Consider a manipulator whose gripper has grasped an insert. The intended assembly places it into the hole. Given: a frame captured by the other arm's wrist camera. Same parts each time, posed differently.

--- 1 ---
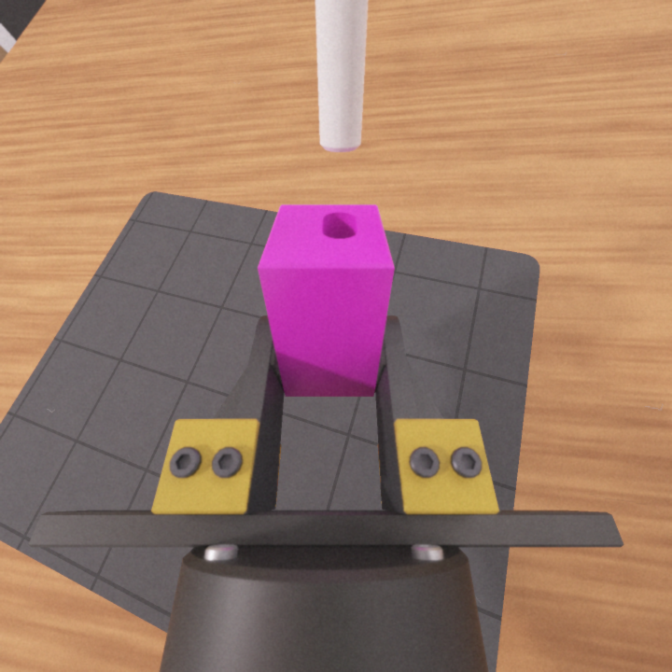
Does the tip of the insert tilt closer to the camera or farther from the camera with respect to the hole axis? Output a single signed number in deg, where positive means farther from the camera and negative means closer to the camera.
0
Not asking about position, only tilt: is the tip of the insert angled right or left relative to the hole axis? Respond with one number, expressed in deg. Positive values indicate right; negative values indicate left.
0
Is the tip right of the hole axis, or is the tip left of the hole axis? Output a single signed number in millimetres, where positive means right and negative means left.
0.0
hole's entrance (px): [339, 224]
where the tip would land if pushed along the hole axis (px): [339, 224]
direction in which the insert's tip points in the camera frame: [0.00, 0.72, 0.70]

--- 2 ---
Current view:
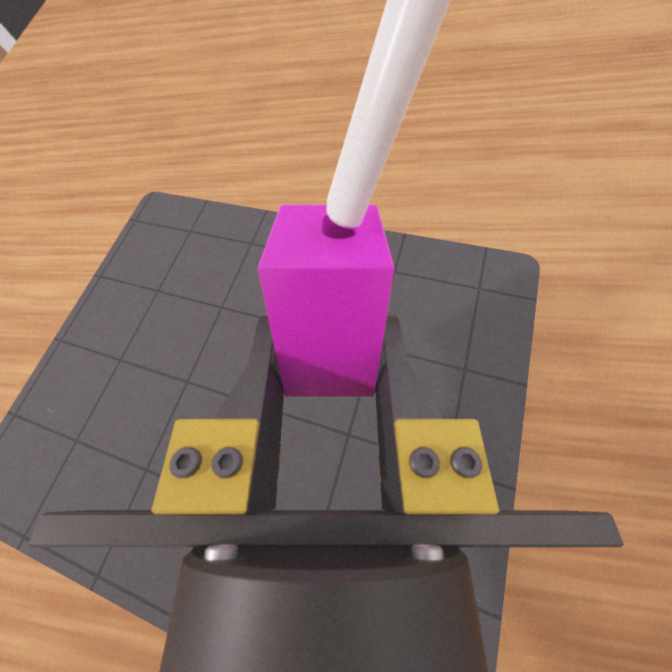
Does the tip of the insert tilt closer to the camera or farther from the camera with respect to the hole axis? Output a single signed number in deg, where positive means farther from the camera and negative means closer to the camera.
-1
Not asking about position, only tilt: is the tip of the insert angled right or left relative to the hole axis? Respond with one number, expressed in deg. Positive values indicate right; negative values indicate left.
-19
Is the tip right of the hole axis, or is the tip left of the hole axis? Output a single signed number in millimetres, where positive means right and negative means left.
0.6
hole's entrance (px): [339, 224]
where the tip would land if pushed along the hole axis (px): [342, 229]
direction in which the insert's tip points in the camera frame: [-0.32, 0.68, 0.66]
